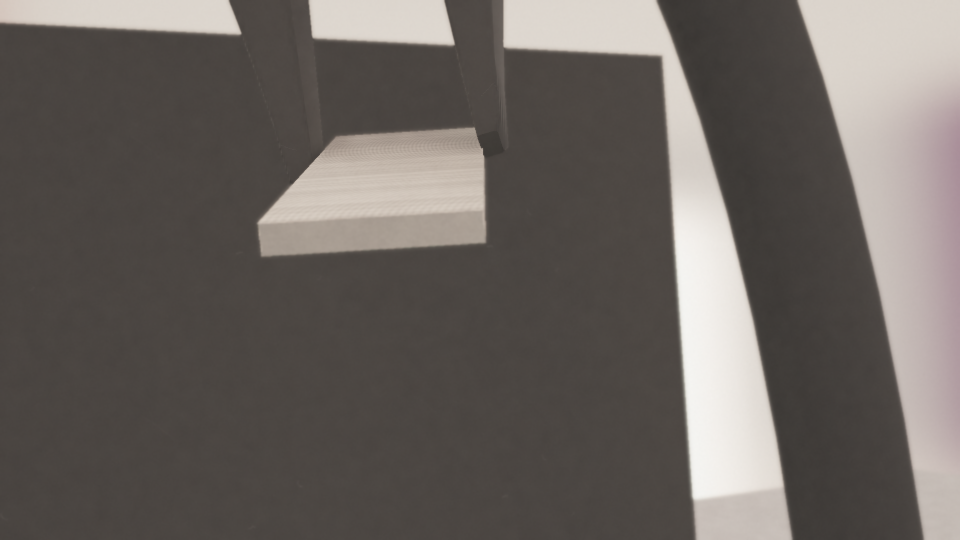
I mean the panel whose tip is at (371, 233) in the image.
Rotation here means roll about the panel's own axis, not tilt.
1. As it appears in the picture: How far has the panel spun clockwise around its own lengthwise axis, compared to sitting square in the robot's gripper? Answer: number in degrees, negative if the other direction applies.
13

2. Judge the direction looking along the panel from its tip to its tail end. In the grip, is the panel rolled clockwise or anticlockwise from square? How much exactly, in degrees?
Clockwise, 13°

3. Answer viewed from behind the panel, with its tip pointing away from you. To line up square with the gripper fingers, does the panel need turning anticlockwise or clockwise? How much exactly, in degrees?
Clockwise, 13°

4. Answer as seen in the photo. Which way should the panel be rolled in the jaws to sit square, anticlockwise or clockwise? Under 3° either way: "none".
Anticlockwise
